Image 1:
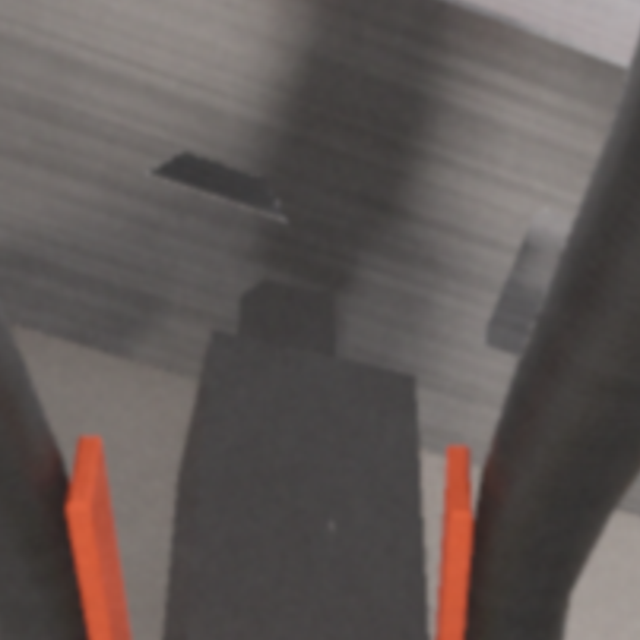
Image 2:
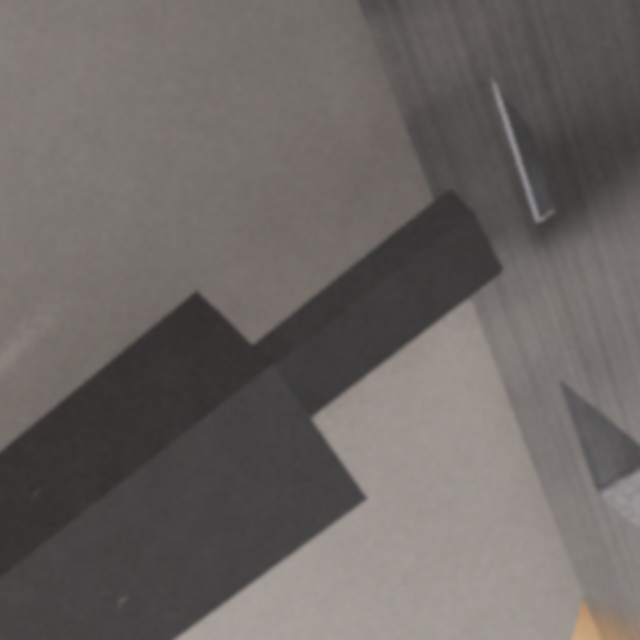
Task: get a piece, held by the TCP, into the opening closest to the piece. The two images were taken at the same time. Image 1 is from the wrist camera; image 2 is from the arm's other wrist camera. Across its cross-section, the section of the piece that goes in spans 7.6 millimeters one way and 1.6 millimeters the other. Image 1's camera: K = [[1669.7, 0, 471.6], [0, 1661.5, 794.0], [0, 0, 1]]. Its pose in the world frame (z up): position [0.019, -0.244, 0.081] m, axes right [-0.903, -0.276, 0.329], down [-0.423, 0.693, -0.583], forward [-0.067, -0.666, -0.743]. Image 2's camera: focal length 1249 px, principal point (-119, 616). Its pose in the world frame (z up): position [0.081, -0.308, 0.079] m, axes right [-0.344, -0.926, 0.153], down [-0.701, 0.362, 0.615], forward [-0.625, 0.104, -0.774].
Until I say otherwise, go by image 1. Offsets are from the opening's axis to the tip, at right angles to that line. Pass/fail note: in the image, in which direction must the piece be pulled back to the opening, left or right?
Left
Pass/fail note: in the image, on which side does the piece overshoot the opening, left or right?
Right
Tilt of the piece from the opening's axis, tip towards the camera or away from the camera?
Away
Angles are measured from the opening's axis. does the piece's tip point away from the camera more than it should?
yes
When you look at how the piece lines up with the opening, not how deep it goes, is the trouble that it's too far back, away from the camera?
Yes
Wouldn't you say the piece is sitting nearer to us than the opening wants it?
No
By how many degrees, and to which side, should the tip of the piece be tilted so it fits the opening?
6° to the right
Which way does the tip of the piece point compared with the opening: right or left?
Left
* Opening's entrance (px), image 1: (219, 181)
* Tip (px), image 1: (296, 296)
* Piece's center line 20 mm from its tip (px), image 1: (292, 481)
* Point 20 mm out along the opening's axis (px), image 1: (169, 364)
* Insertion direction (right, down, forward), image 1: [0.05, -0.77, 0.63]
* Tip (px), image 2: (482, 237)
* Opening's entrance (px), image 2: (528, 161)
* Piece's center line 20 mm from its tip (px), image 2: (212, 445)
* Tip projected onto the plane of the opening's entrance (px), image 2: (505, 222)
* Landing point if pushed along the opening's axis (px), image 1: (299, 283)
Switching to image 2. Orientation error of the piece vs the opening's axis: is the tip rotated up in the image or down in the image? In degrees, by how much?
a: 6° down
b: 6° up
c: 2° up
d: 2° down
b
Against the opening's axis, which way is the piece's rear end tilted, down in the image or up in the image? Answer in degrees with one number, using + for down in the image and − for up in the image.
+6
